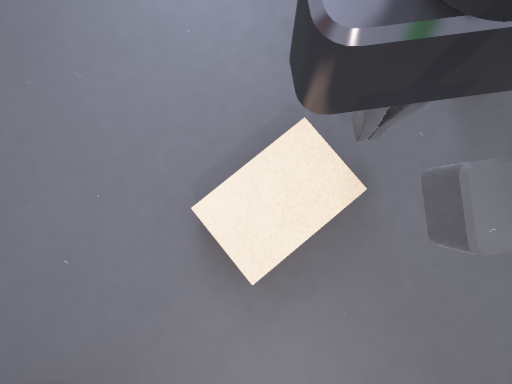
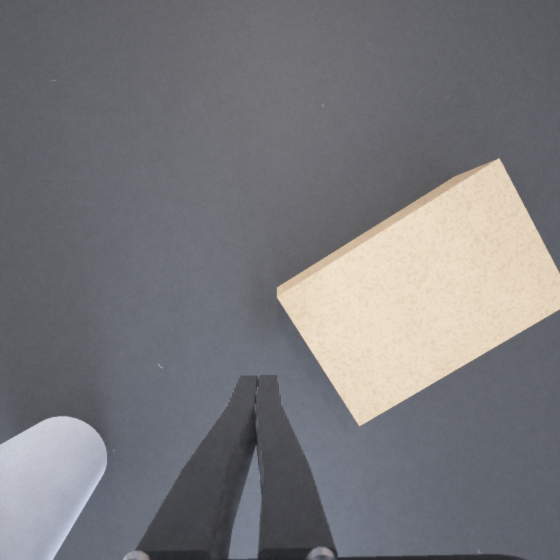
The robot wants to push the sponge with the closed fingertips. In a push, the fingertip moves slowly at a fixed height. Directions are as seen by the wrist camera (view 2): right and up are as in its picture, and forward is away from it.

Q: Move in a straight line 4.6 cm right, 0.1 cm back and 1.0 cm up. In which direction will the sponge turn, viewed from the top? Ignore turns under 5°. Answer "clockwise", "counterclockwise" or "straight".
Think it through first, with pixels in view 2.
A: The push goes from (258, 394) to (359, 374).
In view 2, it goes mostly right.
The center of mass is at (410, 293). Projected to the push's height, it's at (419, 296).
The push's line passes below the center of mass.
Pushing right, below the center of mass, turns it counterclockwise.
Answer: counterclockwise
